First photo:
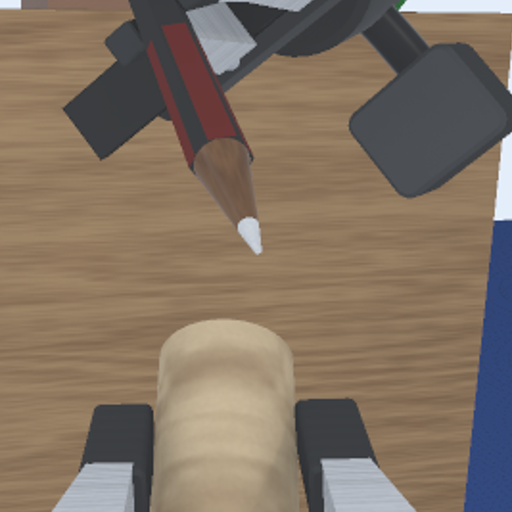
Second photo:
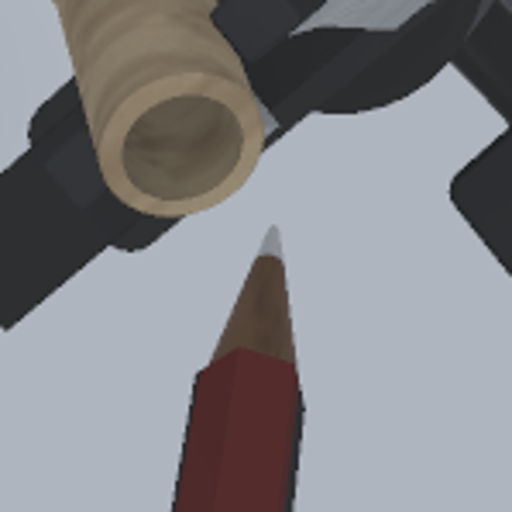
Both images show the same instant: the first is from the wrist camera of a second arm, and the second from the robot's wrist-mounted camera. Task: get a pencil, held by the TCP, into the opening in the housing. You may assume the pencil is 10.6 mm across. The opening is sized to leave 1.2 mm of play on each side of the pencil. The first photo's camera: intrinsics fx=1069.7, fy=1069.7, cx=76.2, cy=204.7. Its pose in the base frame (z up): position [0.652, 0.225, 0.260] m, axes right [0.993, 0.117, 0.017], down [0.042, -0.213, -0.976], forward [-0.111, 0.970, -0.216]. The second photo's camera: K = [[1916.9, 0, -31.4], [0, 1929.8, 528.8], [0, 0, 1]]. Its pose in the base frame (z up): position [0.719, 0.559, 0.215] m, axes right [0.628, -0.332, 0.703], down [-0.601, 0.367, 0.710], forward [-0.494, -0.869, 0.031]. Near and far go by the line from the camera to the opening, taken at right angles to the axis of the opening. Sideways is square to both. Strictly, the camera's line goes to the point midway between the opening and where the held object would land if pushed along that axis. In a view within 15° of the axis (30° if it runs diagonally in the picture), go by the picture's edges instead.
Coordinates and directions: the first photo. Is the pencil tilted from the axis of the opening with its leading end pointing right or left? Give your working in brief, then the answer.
Leading end at (258, 250)
50 mm back along its center line: (191, 91)
If it were straight, that would be at (255, 35)
The difference has a component of 63.8 px left
At about 5.74 px/mm, that's 63.8 / 5.74 = 11.1 mm
Its back end leans asin(11.1 / 50) = 13° that way, so its leading end points right
Answer: right
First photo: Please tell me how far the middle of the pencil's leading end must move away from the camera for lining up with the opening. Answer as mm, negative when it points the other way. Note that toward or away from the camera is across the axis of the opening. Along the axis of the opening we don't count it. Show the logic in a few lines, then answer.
The first photo: leading end at (258, 250), opening at (225, 358)
The second photo: leading end at (273, 229), opening at (182, 149)
Let g be the gap along the axis, d the offset away from the first photo's camera, and s the offset to the right in the first photo
s ≈ 4.4 mm
In the first photo it looks 15.1 mm out along the axis: 0.8 g - 0.6 d + 0.01 s = 15.1
In the second photo it looks 6.0 mm across the axis (right is positive): -0.46 d + 0.89 s = 6.0
Solving: g = 15.4 mm, d = -4.5 mm
Answer: +4.5
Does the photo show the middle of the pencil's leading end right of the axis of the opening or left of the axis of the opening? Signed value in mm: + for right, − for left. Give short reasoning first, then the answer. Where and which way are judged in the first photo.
Leading end at (258, 250), opening at (225, 358)
Gap along the axis ≈ 15.2 mm
Pushed straight in, it lands at (259, 337)
Its miss has a component of 33.5 px right
Scale that way ≈ 7.67 px/mm
Offset = 33.5 / 7.67 = 4.4 mm
Answer: +4.4
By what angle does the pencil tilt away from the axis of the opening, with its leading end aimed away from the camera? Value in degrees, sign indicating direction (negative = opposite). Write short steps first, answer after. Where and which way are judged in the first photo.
Leading end at (258, 250)
50 mm back along its center line: (191, 91)
If it were straight, that would be at (255, 35)
The difference has a component of 45.8 px farther from the camera
At about 4.53 px/mm, that's 45.8 / 4.53 = 10.1 mm
Its back end leans asin(10.1 / 50) = 12° that way, so its leading end points closer to the camera
Answer: -12
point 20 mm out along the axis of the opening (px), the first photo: (227, 247)
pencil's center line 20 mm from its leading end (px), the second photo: (254, 359)
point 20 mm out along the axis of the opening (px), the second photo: (220, 263)
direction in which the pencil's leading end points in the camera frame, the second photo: [0.20, -0.70, 0.68]
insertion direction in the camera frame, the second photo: [-0.11, -0.70, 0.71]
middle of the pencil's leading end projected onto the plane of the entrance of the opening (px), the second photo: (242, 144)
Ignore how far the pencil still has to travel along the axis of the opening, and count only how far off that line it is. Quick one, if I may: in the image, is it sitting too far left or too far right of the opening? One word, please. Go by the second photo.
right
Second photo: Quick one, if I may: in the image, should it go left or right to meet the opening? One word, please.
left
